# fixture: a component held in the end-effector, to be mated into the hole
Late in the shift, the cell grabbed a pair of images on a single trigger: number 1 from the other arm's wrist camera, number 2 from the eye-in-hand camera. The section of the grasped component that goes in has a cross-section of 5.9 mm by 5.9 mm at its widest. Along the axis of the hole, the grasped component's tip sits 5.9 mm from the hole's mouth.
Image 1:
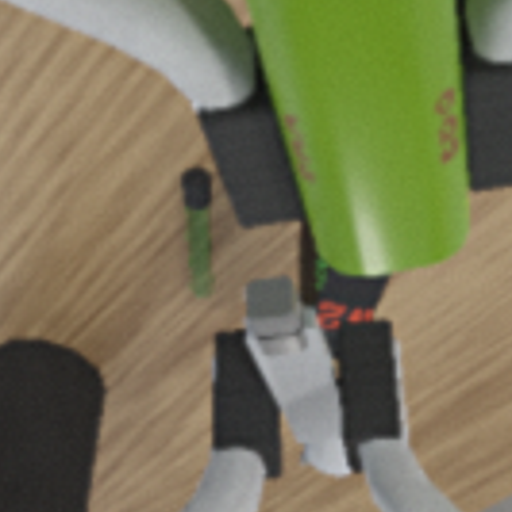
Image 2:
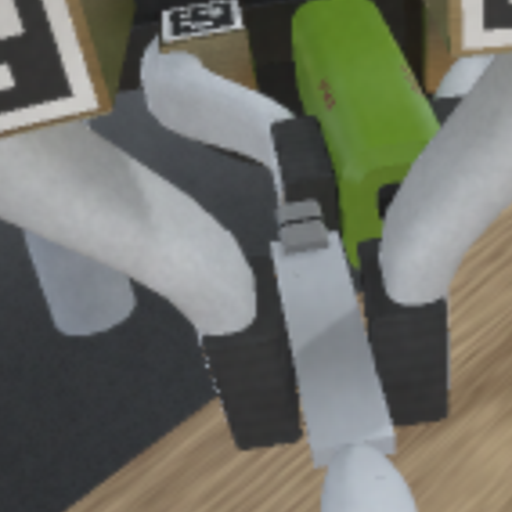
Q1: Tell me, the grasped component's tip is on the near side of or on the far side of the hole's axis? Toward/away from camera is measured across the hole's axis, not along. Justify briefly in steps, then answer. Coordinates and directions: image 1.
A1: Image 1: leading end at [269, 297], hole at [388, 219]
Image 2: leading end at [298, 219], hole at [401, 201]
Let g be the gap along the axis, d the offset away from image 1's camera, and s the offset to the right in image 1
s ≈ -15.8 mm
In image 1 it looks 6.5 mm out along the axis: 0.6 g - 0.79 d - 0.1 s = 6.5
In image 2 it looks -2.8 mm out along the axis: 0.62 g + 0.71 d + 0.33 s = -2.8
Solving: g = 5.9 mm, d = -1.7 mm
=> near side
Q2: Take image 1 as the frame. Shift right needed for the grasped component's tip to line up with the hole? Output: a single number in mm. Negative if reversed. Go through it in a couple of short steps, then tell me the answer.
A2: Leading end at [269, 297], hole at [388, 219]
Gap along the axis ≈ 5.9 mm
Pushed straight in, it lands at [258, 270]
Its miss has a component of 139.8 px left
Scale that way ≈ 8.88 px/mm
Offset = 139.8 / 8.88 = 15.7 mm
=> 15.7
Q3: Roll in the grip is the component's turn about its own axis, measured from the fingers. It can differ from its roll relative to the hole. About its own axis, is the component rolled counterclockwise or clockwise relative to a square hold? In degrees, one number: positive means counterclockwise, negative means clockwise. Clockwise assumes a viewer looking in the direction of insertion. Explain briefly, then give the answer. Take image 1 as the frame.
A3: Across its leading end, its midline runs from [244, 301] to [293, 293]
Square in the fingers, that would run from [244, 300] to [293, 294]
So it's rolled about 2° clockwise
=> -2
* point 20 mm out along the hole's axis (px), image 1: [405, 309]
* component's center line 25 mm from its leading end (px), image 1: [308, 390]
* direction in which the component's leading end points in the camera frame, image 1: [-0.10, -0.60, -0.79]
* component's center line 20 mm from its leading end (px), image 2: [322, 321]
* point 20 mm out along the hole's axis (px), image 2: [436, 293]
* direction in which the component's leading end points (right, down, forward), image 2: [-0.18, -0.77, 0.61]
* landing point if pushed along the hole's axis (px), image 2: [292, 194]
